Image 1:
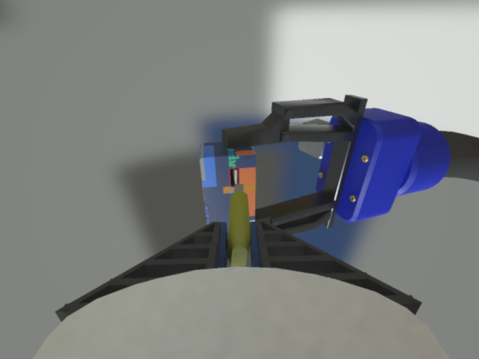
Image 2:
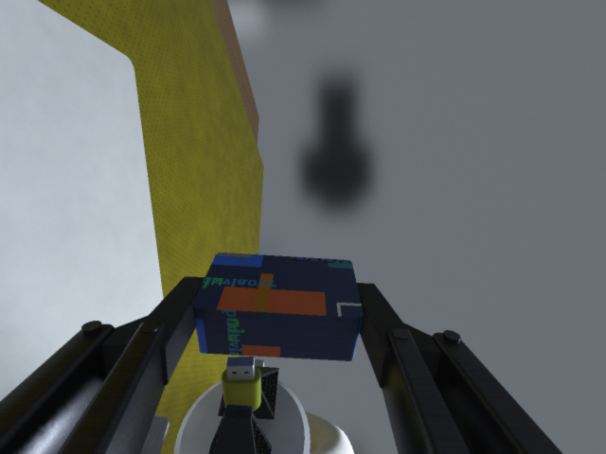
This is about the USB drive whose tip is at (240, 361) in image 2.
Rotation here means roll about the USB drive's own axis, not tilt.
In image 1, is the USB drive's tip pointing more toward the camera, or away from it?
Away

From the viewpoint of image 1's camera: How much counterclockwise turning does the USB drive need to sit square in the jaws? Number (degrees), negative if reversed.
6

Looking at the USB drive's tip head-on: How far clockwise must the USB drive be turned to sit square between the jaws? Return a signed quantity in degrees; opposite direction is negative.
6

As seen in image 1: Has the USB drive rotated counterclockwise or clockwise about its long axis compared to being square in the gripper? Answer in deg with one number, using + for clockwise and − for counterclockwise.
6

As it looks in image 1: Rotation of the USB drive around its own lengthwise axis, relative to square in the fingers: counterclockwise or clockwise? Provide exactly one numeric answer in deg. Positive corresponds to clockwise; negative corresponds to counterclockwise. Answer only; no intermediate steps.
6
